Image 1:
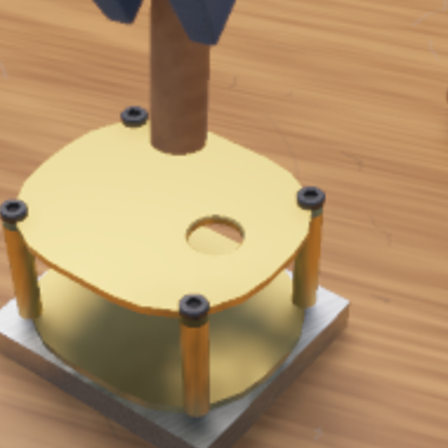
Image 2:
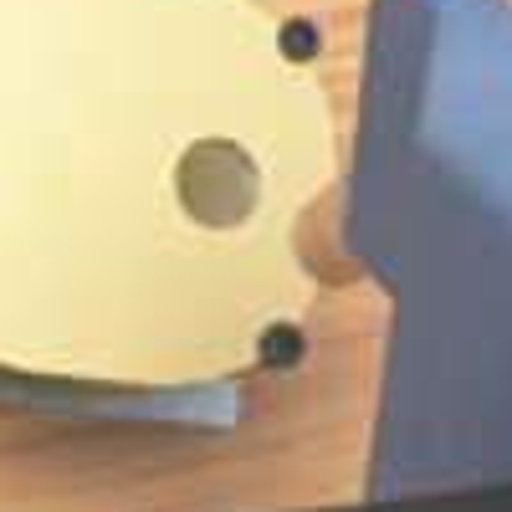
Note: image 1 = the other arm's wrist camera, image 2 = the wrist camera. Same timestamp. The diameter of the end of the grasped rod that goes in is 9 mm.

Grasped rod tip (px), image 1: (178, 141)
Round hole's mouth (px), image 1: (215, 234)
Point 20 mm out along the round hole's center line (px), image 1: (214, 143)
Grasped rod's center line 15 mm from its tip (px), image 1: (180, 50)
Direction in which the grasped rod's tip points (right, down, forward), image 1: [-0.01, 0.76, 0.65]
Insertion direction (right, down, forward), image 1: [0.04, 0.65, 0.76]
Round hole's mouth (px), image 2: (219, 183)
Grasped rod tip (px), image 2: (333, 241)
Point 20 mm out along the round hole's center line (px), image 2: (293, 144)
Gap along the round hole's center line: 27.9 mm
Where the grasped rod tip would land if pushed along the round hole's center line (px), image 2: (223, 282)
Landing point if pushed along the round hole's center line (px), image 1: (183, 271)

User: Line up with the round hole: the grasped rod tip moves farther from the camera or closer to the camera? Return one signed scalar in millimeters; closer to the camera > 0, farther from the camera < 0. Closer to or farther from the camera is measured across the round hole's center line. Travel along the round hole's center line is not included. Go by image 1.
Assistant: -9.3

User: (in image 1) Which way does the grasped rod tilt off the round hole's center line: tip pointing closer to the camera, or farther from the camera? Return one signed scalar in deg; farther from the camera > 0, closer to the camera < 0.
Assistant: -9

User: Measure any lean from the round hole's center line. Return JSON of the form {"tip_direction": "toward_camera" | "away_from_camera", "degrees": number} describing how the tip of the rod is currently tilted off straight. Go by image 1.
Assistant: {"tip_direction": "toward_camera", "degrees": 9}

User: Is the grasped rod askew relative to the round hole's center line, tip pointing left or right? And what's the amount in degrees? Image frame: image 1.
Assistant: Left, 3 degrees

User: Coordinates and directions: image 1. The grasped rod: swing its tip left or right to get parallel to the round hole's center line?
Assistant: Right
